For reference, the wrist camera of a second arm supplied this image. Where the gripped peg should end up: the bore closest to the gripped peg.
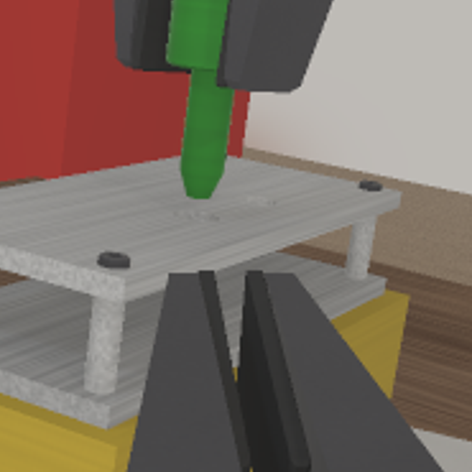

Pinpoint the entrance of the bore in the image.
(195, 216)
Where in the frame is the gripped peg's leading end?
(198, 196)
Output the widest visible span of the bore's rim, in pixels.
47
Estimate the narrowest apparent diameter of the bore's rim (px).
10
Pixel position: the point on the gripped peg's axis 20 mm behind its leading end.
(211, 90)
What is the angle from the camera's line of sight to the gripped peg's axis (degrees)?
79
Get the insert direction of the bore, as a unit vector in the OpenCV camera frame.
[-0.11, 0.96, 0.25]
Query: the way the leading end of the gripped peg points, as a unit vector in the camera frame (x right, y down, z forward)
[-0.10, 0.96, 0.25]
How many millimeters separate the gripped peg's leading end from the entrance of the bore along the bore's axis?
3.7 mm
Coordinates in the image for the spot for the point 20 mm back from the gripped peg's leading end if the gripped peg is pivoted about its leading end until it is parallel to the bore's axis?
(212, 90)
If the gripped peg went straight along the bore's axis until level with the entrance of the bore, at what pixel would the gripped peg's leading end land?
(195, 216)
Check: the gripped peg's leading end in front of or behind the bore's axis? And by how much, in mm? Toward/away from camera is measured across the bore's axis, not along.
Unclear from this view: somewhere between 4.0 mm in front and 7.0 mm behind. I'd look again from closer, or from another side.
